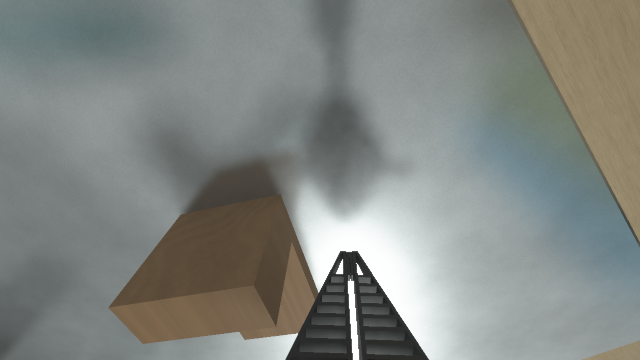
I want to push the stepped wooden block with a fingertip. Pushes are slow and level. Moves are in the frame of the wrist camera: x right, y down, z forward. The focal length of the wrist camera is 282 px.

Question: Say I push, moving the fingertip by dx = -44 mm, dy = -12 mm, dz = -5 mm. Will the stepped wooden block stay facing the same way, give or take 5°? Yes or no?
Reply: No

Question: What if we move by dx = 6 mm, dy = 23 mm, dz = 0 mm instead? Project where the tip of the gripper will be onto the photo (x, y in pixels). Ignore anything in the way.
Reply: (360, 298)

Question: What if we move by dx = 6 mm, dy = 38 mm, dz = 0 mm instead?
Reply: (360, 325)
